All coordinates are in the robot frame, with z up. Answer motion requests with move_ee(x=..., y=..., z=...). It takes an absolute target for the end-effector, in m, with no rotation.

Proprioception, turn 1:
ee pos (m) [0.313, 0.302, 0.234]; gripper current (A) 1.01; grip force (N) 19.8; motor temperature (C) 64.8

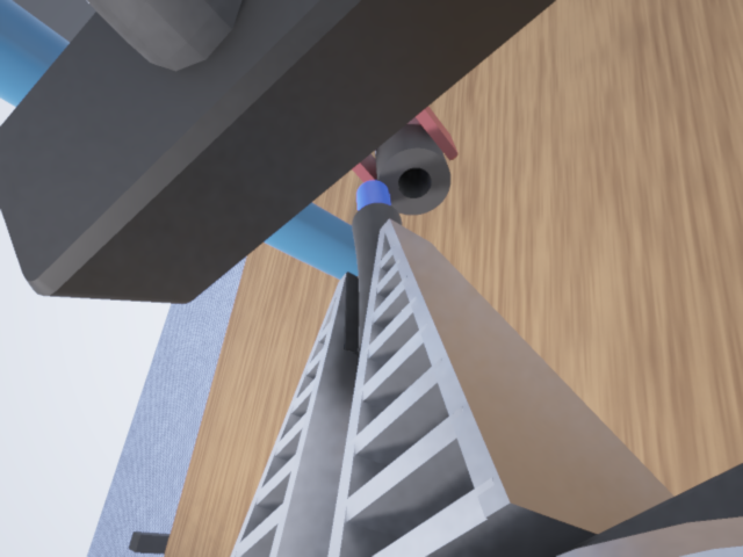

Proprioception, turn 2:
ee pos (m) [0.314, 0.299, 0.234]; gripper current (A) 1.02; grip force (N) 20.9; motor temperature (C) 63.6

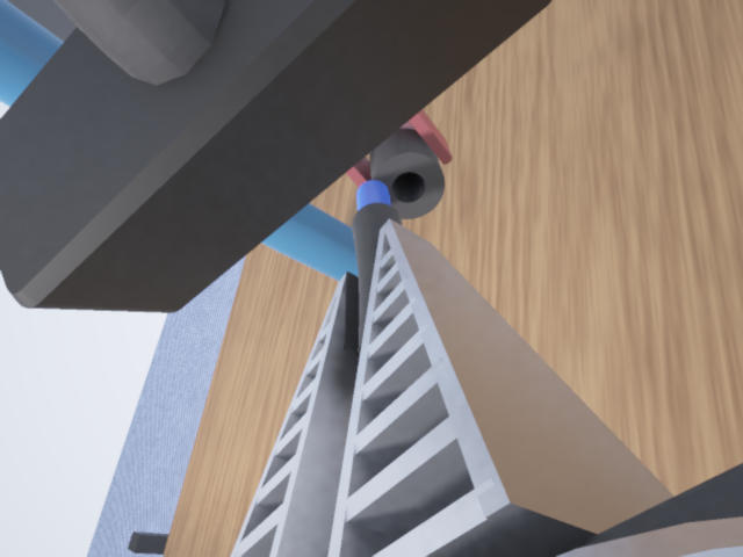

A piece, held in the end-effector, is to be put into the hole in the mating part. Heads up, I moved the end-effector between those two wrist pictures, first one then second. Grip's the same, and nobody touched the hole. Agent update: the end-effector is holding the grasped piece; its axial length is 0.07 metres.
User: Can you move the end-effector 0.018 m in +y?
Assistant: move_ee(x=0.314, y=0.317, z=0.234)
